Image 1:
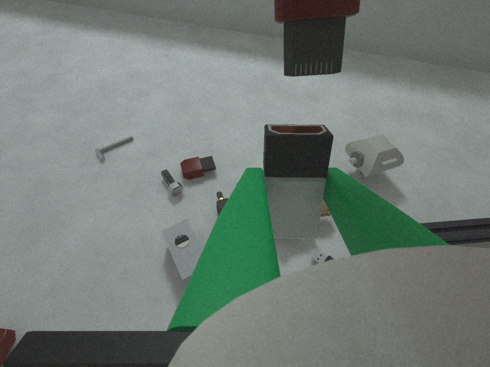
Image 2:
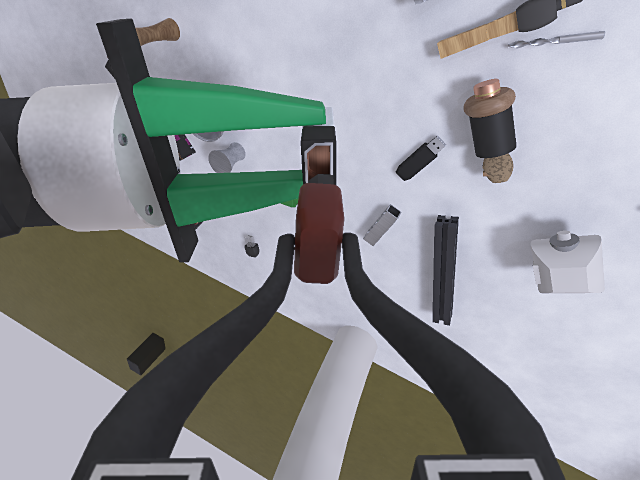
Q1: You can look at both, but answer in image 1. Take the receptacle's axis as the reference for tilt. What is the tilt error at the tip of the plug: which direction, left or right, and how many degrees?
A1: Right, 4°
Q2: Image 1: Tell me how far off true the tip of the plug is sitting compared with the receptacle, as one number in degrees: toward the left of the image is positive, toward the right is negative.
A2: -4°
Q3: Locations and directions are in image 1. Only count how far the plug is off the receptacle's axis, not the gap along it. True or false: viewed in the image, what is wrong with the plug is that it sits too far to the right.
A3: True
